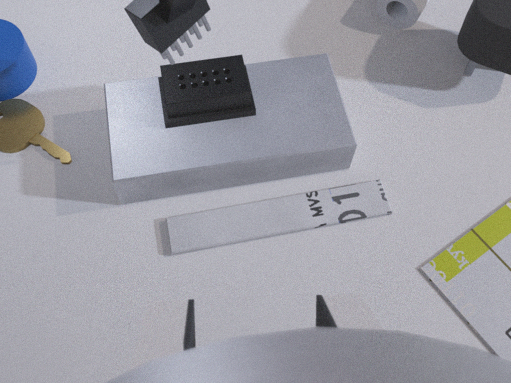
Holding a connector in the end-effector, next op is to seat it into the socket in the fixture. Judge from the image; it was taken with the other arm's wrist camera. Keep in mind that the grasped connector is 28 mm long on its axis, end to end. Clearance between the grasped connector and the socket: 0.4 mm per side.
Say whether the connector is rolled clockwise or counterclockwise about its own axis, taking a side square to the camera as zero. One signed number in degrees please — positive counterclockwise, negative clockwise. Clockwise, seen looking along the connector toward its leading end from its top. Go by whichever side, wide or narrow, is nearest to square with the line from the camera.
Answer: 21

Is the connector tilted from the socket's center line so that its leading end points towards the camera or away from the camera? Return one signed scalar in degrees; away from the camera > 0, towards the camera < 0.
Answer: -5

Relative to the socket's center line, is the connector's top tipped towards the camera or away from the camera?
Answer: Away

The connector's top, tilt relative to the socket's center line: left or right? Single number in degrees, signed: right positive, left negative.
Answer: -16

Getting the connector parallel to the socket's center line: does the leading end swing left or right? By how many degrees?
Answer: 16 degrees left

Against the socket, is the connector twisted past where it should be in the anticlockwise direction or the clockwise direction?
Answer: anticlockwise

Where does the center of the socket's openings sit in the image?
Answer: (204, 78)

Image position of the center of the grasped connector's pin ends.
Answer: (187, 43)

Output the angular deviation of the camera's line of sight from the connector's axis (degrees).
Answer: 50

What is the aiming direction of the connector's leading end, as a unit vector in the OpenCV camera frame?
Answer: [0.27, 0.48, 0.83]

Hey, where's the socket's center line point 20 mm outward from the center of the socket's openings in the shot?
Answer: (202, 47)

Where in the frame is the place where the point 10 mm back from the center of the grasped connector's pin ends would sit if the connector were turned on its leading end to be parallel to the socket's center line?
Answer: (184, 25)

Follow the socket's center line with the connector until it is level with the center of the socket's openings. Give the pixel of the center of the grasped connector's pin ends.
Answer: (191, 79)

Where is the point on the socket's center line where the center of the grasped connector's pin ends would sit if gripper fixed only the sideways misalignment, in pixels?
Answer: (201, 43)
